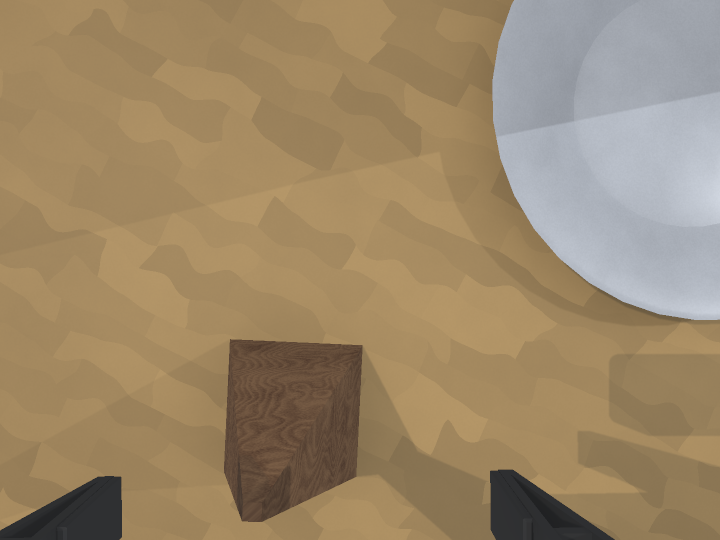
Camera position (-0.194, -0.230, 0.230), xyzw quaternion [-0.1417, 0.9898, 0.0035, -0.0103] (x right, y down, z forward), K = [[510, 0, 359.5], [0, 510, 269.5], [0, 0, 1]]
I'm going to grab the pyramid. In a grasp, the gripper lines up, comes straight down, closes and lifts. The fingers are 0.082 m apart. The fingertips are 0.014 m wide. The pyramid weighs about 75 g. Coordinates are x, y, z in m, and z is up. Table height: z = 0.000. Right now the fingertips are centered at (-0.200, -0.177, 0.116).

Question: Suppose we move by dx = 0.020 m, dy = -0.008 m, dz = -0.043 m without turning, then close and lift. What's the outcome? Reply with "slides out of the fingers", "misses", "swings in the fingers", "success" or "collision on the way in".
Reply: misses

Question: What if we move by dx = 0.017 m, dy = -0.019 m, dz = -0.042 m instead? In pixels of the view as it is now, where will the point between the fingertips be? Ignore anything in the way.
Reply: (282, 363)

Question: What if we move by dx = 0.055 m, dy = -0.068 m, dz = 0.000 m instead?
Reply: (152, 138)

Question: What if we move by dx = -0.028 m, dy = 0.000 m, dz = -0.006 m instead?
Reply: (421, 521)

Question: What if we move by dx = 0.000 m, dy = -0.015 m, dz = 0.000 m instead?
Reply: (325, 440)

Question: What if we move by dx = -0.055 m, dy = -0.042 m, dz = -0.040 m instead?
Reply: (530, 356)
